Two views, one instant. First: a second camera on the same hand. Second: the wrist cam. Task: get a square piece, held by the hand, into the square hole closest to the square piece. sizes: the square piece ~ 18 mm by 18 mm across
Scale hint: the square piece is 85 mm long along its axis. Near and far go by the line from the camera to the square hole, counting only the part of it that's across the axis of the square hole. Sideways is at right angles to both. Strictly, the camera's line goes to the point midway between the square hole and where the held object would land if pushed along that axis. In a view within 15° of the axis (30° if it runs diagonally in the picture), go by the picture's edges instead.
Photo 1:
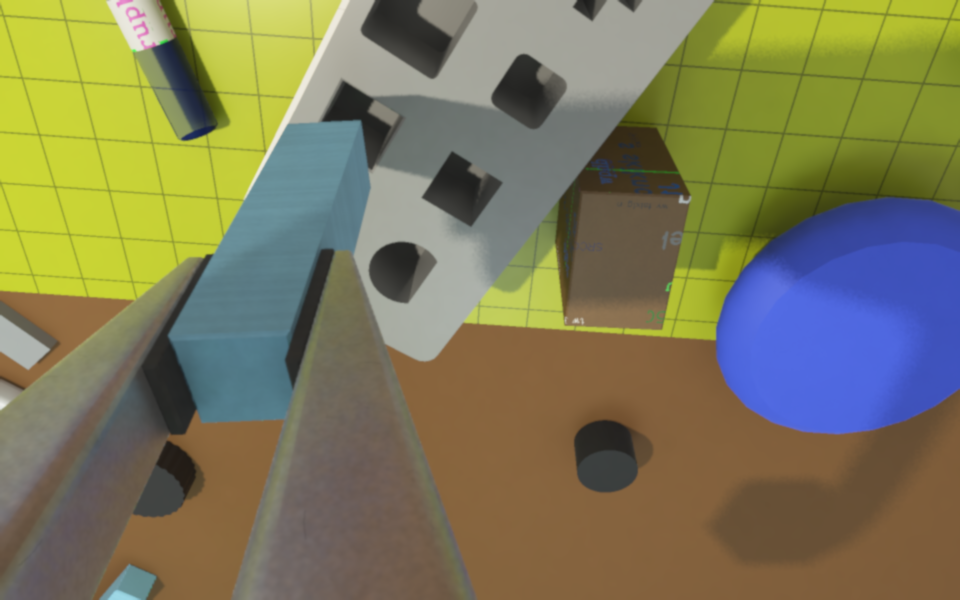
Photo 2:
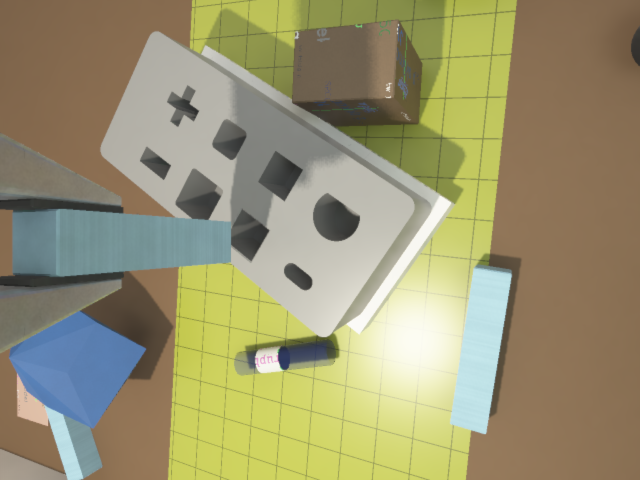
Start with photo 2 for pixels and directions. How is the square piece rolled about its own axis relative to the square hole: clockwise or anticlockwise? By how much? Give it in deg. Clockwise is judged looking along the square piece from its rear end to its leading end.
35.1° anticlockwise
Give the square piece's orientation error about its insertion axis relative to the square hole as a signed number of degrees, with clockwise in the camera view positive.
-35.1°
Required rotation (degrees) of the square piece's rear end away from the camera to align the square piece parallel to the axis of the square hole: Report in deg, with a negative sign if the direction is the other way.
2.1
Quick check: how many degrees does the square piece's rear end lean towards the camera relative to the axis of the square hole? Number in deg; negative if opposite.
2.1
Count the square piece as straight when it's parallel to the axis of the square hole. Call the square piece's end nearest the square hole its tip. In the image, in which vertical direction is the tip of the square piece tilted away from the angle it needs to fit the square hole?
Down
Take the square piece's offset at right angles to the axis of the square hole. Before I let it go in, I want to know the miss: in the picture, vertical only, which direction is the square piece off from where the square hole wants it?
Down
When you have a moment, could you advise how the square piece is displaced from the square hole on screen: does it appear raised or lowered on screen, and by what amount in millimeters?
Lowered, 2.2 mm
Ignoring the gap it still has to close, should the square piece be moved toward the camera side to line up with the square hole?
Yes
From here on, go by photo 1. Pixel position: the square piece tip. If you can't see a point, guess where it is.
[330, 155]
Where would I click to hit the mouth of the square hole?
[357, 127]
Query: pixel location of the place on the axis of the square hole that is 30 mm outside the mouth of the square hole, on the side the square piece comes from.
[335, 169]
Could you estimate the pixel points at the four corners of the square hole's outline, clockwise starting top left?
[342, 80], [403, 118], [371, 171], [312, 136]
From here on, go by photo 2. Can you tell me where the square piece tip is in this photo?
[214, 242]
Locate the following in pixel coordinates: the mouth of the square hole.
[246, 235]
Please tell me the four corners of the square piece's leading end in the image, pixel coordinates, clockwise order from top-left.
[198, 223], [230, 223], [230, 261], [198, 260]
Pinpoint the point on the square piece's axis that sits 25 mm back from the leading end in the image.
[177, 242]
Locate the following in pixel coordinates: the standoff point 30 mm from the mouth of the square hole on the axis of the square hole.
[208, 237]
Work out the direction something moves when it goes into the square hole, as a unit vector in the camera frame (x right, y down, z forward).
[0.39, -0.04, 0.92]
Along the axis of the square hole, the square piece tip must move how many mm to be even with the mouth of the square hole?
24.1 mm
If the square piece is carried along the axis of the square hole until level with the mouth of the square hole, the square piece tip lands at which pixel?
[243, 239]
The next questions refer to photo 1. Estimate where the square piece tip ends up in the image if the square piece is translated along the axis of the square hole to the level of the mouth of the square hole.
[348, 122]
